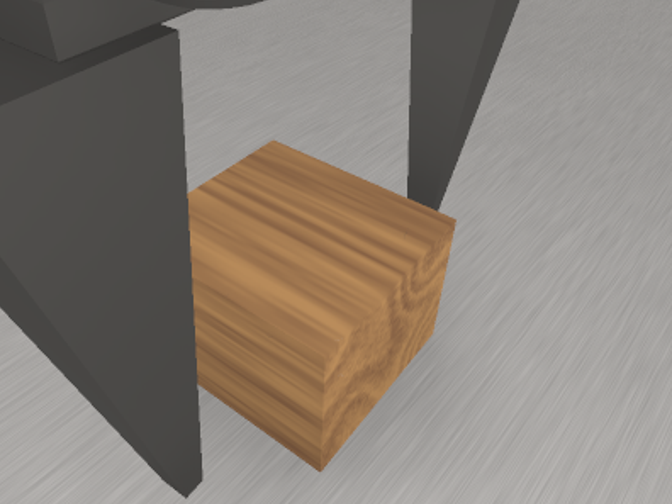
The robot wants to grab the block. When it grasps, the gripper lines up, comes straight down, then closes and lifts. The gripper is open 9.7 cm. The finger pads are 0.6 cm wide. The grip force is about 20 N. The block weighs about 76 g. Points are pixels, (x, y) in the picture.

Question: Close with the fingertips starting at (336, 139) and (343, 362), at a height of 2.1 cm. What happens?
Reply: A finger hits the block on the way in.
